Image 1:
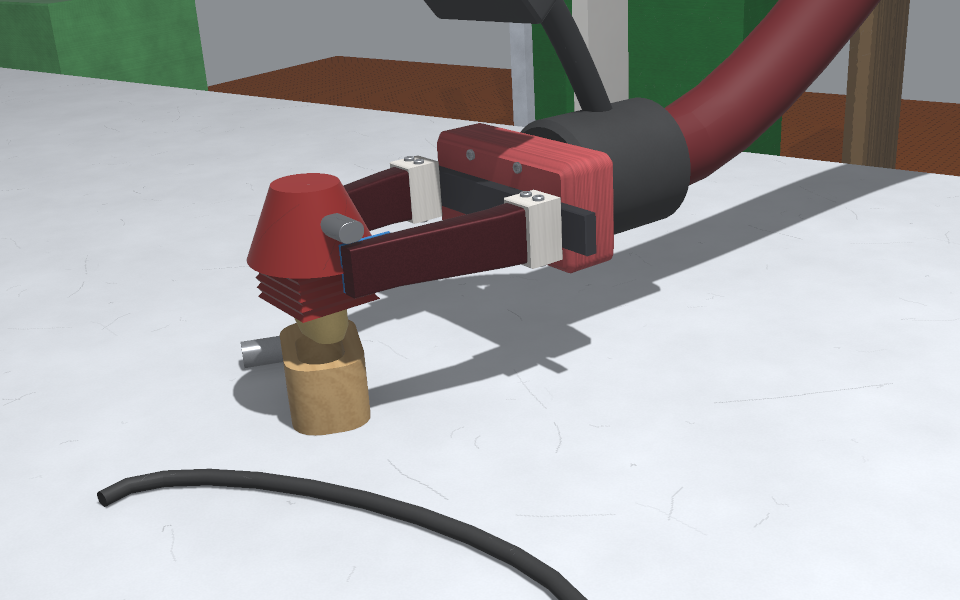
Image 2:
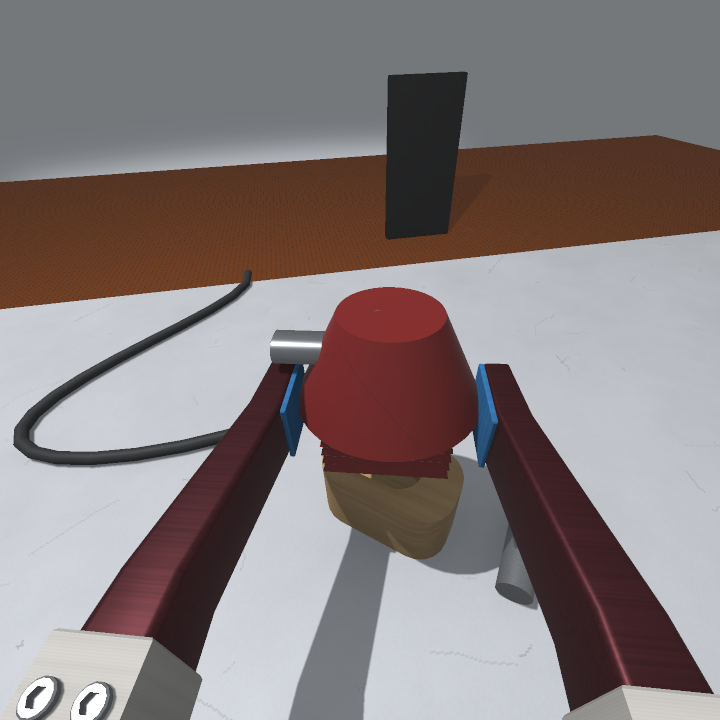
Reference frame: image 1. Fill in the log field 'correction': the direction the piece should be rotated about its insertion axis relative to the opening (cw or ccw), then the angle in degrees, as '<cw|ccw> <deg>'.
cw 24

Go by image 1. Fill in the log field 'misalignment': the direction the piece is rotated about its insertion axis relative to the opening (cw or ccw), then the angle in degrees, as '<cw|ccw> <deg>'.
ccw 24

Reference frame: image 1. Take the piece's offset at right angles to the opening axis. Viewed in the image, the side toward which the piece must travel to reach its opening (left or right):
Left

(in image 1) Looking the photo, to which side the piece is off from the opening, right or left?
Right

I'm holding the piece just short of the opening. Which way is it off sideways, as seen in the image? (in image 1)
Right.

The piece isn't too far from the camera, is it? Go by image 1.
Yes, it is.

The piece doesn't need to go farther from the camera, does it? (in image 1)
No, it doesn't.
